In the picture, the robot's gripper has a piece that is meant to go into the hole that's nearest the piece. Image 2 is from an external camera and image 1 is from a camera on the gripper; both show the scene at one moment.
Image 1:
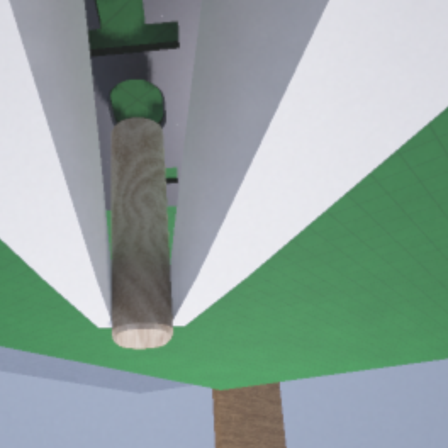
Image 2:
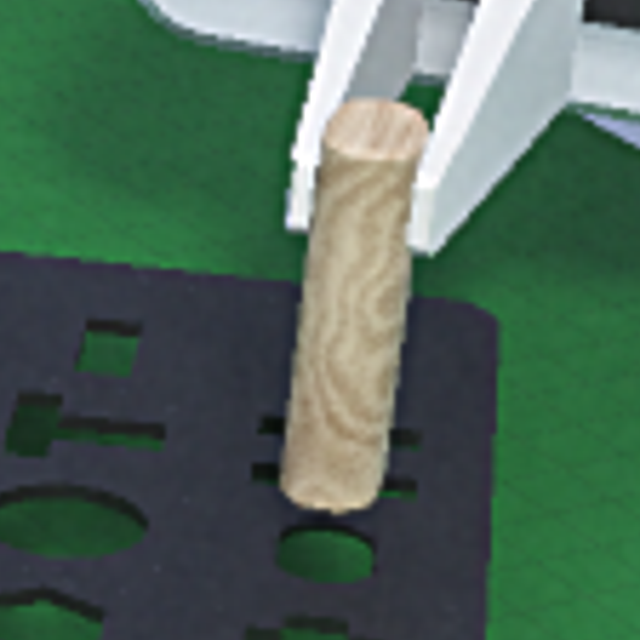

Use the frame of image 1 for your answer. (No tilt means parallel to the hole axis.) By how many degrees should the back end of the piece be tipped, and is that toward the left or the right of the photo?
1.6°, toward the left.
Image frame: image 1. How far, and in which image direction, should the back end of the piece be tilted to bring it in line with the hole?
1.6° to the left
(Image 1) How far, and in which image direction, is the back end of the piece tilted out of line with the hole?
1.6° to the right
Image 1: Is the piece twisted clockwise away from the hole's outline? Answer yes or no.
Yes
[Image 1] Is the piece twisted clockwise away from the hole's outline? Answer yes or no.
Yes
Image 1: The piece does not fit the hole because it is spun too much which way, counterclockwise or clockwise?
clockwise
